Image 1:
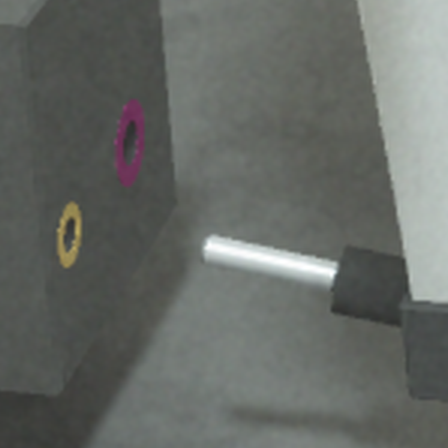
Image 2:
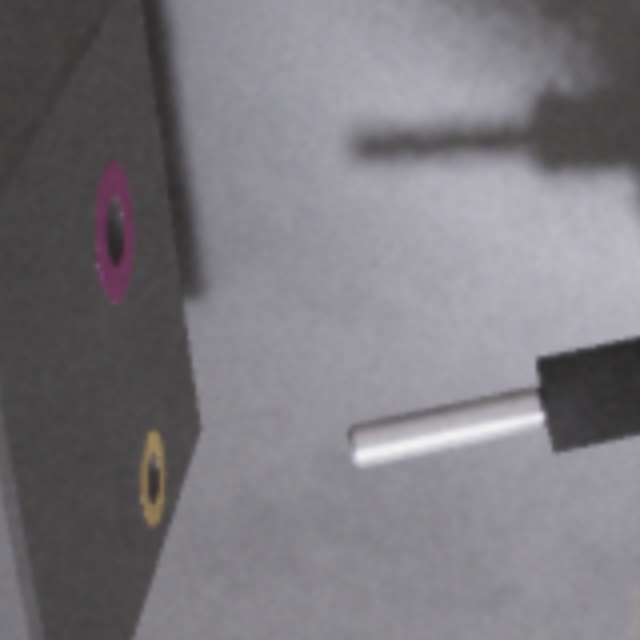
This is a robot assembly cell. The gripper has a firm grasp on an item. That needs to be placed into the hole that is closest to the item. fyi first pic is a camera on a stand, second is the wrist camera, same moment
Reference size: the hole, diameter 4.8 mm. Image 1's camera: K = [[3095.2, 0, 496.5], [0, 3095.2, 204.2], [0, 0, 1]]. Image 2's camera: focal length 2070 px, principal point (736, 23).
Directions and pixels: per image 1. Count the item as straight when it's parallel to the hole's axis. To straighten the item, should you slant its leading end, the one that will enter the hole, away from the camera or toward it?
away

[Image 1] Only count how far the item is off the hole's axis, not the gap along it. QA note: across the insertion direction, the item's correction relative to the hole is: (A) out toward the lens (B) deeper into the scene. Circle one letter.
A

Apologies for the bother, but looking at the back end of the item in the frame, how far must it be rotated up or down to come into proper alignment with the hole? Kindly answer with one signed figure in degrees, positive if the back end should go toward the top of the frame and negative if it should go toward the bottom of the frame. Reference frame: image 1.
+7°

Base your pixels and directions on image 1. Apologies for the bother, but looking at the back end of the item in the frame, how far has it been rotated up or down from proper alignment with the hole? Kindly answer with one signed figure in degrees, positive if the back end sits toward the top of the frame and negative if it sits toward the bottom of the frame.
-7°

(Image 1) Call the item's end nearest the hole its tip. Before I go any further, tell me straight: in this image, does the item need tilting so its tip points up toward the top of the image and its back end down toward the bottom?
No
